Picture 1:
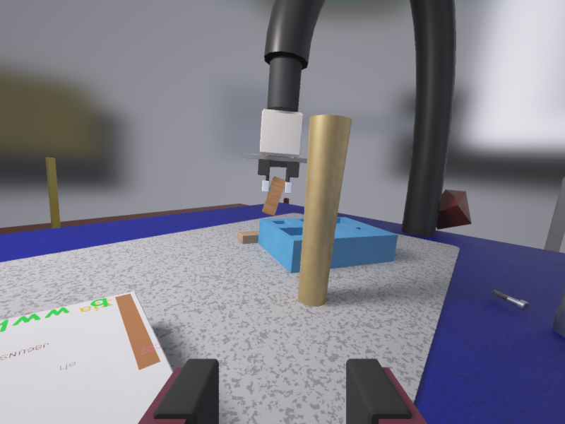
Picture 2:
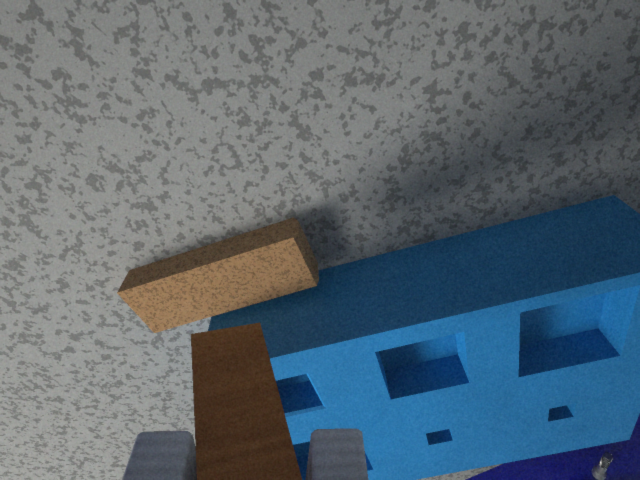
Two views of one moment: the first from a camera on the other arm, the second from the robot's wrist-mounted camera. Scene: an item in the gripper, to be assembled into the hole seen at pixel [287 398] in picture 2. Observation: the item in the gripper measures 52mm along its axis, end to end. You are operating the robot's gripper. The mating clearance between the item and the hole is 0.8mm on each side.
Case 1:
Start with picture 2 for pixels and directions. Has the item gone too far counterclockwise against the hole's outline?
No
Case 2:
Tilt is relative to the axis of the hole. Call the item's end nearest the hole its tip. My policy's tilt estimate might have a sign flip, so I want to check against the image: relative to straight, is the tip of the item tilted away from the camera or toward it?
The tip is tilted away from the camera.
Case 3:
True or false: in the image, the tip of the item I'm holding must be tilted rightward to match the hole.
True
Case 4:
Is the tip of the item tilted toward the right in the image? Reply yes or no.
no
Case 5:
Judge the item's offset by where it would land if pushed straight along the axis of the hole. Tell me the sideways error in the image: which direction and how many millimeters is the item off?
Left, 19 mm
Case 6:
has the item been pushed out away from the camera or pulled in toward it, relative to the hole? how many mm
pulled in toward the camera, 28 mm
